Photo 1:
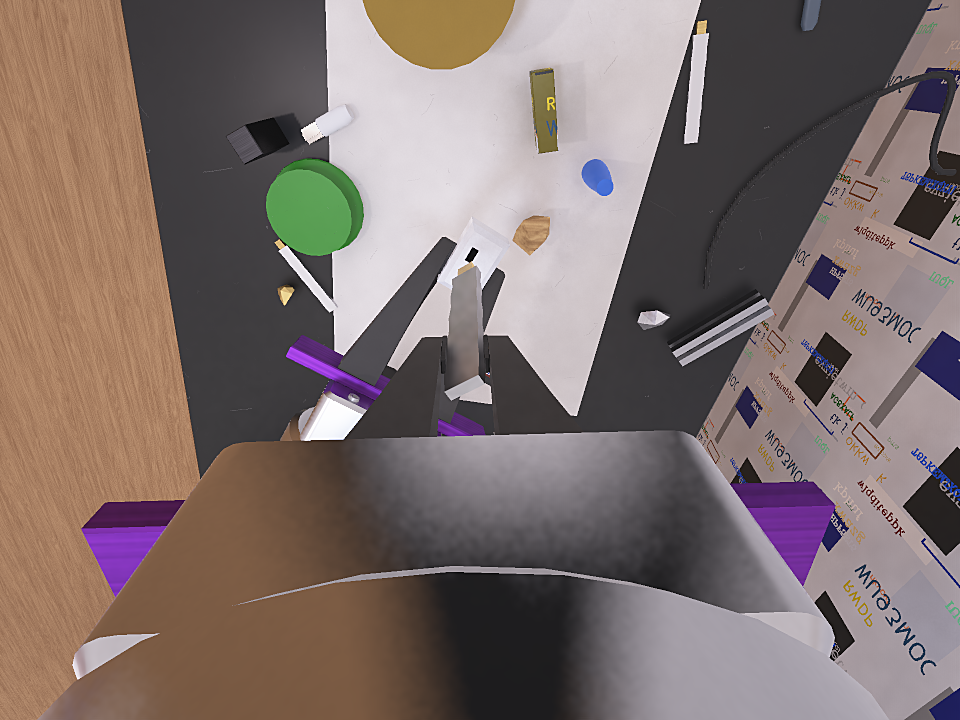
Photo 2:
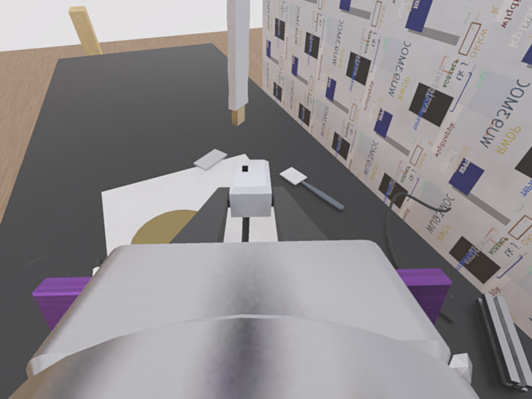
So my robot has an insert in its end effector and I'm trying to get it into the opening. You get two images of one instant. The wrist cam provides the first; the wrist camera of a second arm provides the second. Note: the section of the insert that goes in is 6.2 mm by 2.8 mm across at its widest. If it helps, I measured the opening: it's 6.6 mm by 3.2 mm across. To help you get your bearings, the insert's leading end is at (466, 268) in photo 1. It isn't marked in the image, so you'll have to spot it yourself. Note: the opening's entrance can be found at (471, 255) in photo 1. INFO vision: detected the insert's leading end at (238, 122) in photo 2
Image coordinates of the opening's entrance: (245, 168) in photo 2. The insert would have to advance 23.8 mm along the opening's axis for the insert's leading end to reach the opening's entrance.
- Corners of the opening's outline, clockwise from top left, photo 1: (472, 246), (478, 250), (470, 263), (464, 260)
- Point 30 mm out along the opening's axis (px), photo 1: (472, 275)
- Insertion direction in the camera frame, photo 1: [-0.02, -0.44, 0.90]
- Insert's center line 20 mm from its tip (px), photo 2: (238, 75)
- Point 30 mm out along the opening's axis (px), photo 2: (243, 108)
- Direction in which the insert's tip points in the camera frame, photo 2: [-0.07, 0.75, 0.66]
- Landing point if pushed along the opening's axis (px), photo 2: (240, 169)
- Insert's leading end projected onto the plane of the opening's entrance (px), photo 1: (466, 253)
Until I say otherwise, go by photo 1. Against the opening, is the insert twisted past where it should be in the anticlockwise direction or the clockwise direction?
clockwise
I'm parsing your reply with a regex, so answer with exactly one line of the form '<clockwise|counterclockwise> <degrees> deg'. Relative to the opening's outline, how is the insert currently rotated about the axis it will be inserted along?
clockwise 28 deg
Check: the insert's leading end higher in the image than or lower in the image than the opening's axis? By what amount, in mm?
Higher, 1.0 mm
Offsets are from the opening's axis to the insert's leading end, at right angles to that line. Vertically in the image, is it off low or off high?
High
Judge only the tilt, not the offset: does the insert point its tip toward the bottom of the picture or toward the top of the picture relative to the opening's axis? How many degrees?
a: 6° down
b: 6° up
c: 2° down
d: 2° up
b
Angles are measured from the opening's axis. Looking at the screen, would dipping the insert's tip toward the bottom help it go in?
Yes
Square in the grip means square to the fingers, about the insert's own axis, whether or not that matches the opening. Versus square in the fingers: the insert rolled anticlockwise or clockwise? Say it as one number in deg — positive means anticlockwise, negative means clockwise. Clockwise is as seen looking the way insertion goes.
30
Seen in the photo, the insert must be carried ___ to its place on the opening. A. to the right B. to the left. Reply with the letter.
A
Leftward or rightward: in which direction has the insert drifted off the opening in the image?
Leftward
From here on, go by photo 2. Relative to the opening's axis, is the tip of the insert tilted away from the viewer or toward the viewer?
Away
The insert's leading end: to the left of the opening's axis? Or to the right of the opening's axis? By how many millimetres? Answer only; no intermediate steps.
Left, 2.3 mm
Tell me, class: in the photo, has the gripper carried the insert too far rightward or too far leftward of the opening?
It has carried it too far leftward.
